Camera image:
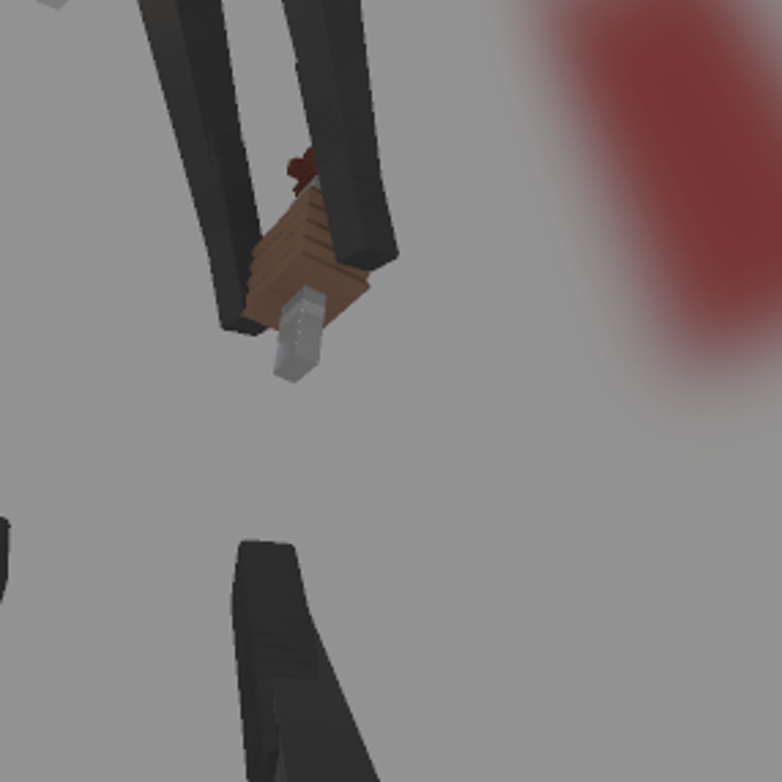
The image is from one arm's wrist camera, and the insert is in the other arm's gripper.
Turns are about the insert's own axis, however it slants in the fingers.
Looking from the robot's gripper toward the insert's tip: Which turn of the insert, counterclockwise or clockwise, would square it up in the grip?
Counterclockwise
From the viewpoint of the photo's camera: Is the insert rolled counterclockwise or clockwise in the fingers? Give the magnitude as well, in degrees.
Counterclockwise, 14°
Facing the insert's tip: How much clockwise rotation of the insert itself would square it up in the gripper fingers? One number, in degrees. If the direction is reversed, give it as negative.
14
